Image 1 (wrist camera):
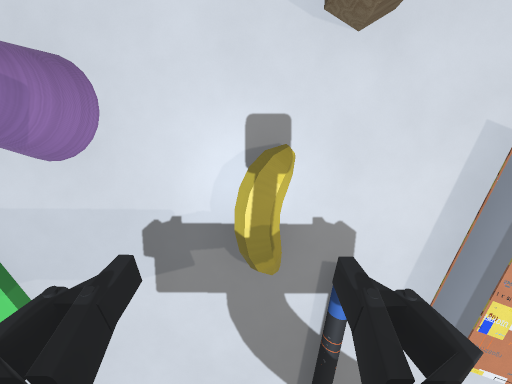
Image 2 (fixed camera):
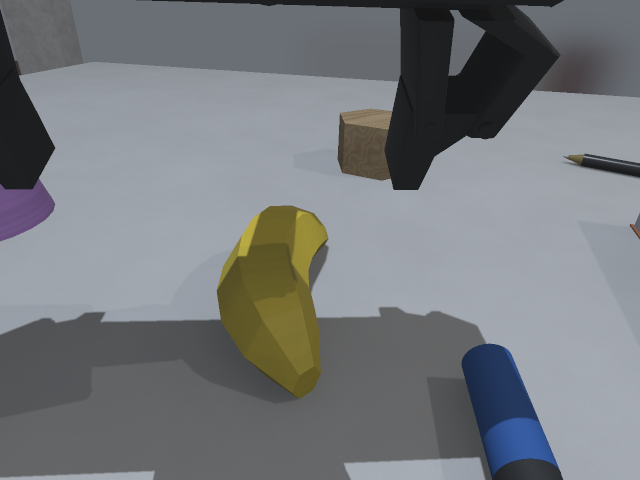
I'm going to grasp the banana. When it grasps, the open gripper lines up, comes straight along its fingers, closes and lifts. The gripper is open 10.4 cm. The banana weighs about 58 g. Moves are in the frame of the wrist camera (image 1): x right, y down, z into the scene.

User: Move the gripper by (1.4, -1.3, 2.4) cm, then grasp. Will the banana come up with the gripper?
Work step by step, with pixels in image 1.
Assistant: Open fingertips: (181, 235) and (343, 236)
Their height above the table: 3.9 cm
Way in: clear.
Between the pads: nothing. They close 0.7 cm short of it.
Answer: No
